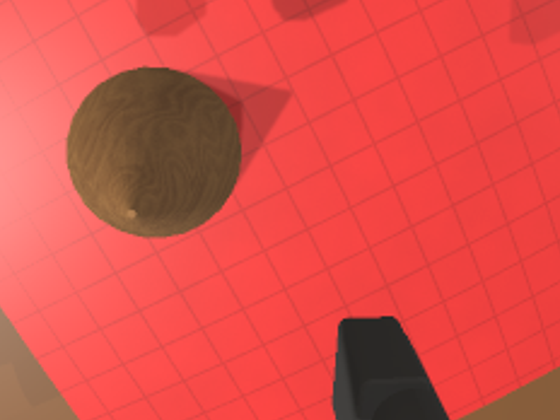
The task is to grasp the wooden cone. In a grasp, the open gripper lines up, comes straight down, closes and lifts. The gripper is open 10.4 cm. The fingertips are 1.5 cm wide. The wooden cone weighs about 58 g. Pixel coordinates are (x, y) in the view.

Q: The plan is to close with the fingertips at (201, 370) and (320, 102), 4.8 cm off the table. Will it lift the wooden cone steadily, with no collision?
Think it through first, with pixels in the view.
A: Way in: clear.
Between the pads: nothing. They close 2.3 cm to the side of it.
Answer: No.
